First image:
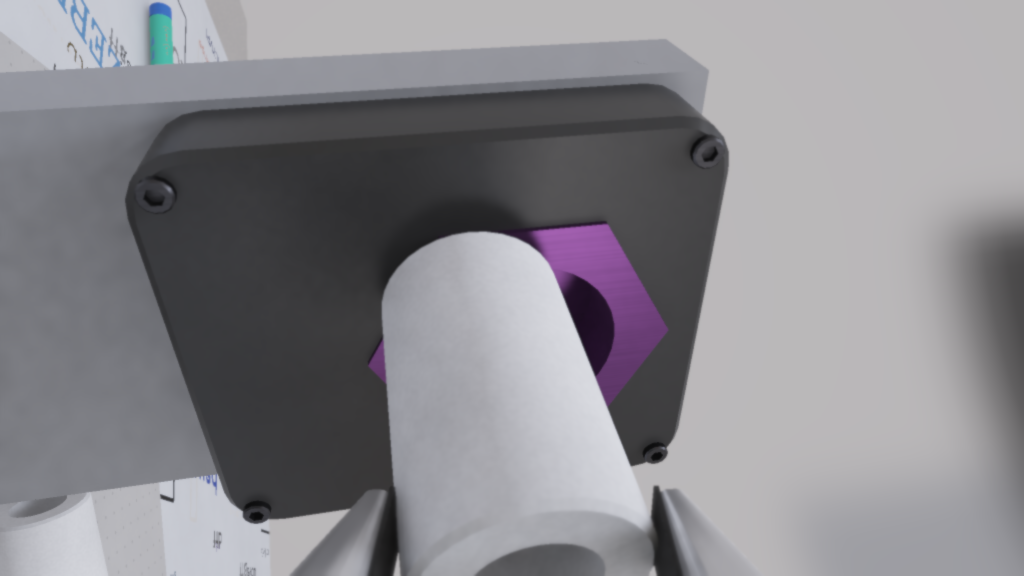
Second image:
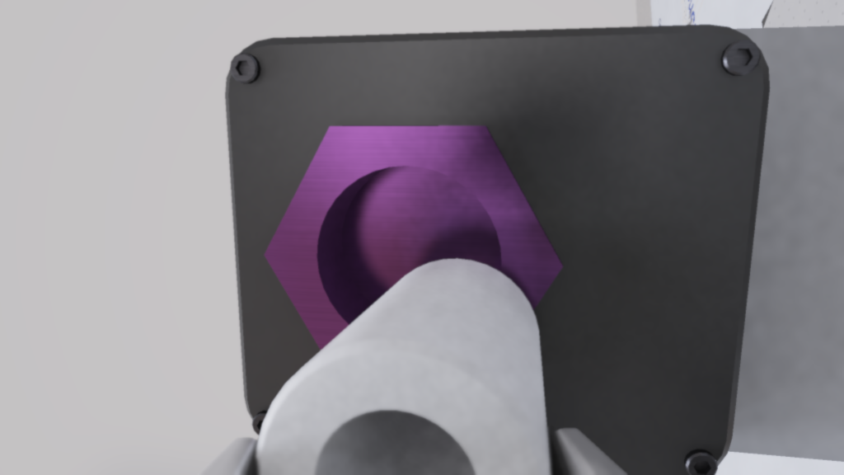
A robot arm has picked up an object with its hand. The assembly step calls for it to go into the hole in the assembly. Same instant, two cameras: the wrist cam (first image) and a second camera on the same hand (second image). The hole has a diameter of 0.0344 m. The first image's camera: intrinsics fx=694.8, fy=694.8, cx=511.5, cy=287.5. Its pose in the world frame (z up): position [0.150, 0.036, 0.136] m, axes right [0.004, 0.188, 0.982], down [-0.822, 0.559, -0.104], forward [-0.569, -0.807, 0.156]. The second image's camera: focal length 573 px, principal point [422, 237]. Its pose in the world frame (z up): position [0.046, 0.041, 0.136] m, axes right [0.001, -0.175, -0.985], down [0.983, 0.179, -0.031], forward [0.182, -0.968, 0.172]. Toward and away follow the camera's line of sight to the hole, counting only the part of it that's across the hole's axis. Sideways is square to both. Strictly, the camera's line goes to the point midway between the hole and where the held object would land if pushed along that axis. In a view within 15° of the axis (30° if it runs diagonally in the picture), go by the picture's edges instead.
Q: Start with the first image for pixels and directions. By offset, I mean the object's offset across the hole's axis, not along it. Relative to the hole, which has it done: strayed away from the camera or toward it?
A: toward

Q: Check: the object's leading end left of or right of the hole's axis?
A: Left

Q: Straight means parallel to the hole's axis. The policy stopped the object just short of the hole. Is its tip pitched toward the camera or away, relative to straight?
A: Its tip is pitched toward the camera.
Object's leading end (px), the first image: [471, 306]
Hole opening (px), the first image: [523, 347]
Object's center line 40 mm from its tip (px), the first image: [519, 516]
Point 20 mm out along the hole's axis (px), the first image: [548, 426]
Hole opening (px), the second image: [406, 260]
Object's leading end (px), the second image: [456, 339]
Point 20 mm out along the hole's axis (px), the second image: [379, 290]
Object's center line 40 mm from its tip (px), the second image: [413, 446]
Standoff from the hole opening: 4 mm
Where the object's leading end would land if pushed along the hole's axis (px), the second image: [458, 332]
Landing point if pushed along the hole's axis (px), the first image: [468, 293]
